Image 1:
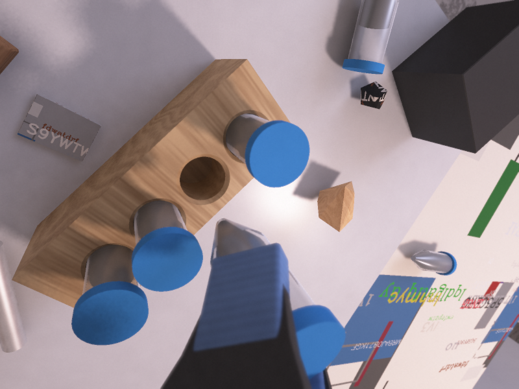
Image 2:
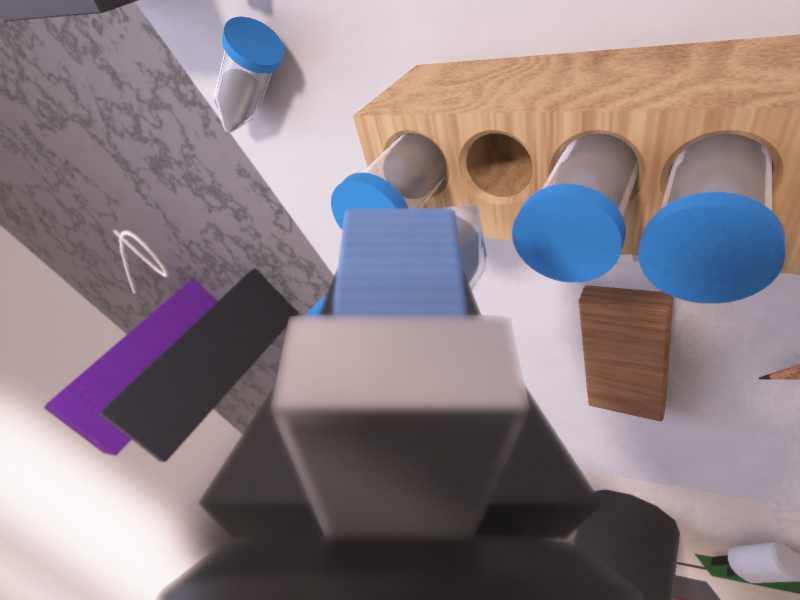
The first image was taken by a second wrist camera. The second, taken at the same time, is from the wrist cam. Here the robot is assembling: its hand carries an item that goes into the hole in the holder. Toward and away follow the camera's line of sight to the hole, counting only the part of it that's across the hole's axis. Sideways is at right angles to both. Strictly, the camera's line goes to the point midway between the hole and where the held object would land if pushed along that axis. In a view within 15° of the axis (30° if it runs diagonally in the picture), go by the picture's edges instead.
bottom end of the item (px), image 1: (222, 224)
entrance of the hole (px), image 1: (204, 180)
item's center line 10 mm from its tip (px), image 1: (230, 237)
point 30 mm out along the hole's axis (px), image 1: (221, 203)
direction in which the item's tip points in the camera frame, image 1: [-0.42, -0.48, 0.77]
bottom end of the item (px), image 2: (470, 213)
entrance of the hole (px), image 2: (496, 169)
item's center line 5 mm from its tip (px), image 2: (464, 221)
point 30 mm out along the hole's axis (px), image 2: (461, 217)
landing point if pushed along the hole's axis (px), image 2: (511, 156)
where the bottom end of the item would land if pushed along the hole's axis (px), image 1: (202, 193)
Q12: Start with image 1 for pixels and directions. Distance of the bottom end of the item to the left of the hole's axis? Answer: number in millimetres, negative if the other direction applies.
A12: 1.3
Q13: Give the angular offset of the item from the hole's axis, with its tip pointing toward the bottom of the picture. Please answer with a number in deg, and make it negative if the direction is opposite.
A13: -6.8
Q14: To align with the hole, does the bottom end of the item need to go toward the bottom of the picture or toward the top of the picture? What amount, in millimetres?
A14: up, 7.4 mm
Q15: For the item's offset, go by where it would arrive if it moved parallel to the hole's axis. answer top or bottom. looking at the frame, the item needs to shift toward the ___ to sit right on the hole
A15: top
